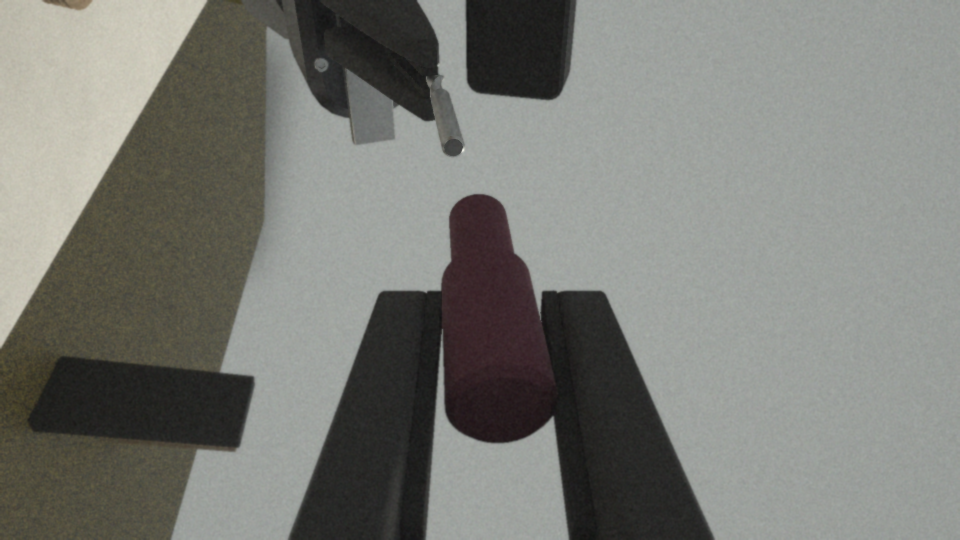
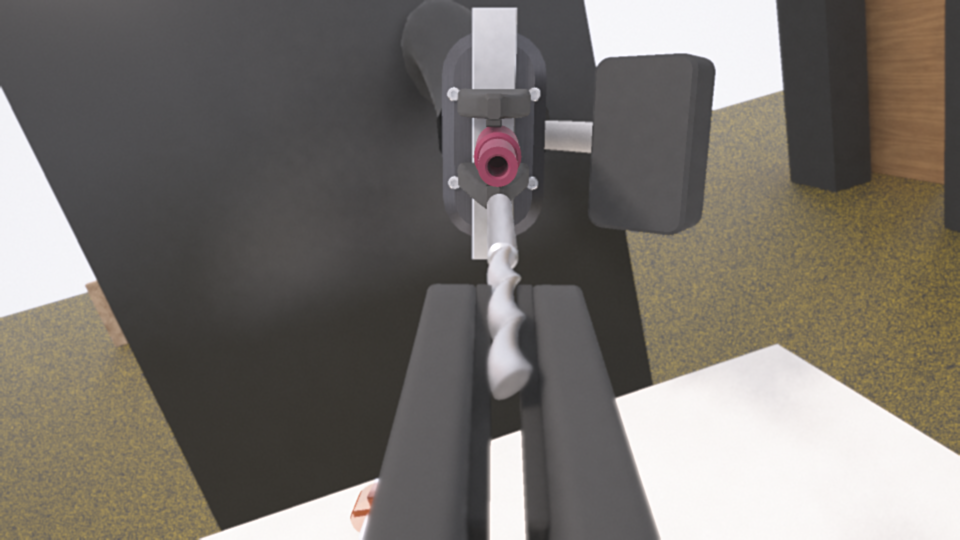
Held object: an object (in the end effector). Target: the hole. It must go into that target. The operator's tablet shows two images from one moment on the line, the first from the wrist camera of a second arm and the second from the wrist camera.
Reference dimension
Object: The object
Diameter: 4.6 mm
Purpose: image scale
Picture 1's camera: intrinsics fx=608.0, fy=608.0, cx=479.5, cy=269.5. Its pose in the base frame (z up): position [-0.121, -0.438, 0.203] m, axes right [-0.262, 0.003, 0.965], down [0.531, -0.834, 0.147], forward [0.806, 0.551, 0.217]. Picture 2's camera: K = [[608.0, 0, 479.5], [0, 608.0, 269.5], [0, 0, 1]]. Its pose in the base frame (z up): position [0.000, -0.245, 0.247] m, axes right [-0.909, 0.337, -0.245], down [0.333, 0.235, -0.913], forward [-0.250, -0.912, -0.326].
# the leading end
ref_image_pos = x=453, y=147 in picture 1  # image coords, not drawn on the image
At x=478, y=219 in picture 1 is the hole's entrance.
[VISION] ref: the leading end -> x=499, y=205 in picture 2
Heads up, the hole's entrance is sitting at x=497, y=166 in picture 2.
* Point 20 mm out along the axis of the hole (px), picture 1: x=471, y=164
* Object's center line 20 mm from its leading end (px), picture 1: x=443, y=109
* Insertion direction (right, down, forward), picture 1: [0.07, 0.58, -0.81]
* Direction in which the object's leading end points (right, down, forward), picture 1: [0.15, 0.59, -0.80]
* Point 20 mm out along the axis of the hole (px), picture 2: x=498, y=182
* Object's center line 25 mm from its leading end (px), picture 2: x=502, y=253
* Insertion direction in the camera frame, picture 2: [0.02, -0.32, 0.95]
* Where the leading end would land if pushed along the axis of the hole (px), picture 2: x=498, y=179
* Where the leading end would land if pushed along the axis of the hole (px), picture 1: x=459, y=219
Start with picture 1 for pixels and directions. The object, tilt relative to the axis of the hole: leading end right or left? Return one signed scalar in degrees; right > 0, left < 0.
4
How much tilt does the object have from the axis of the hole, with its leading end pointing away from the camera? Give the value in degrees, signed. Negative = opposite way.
1
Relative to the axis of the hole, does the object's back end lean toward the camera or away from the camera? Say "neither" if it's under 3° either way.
neither
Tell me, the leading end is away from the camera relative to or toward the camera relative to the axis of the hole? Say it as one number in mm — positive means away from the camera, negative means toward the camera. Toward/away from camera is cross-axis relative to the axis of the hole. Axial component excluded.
-0.4
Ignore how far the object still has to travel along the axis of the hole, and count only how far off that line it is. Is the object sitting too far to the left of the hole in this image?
Yes
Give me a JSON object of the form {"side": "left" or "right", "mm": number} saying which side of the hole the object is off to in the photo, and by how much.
{"side": "left", "mm": 3.0}
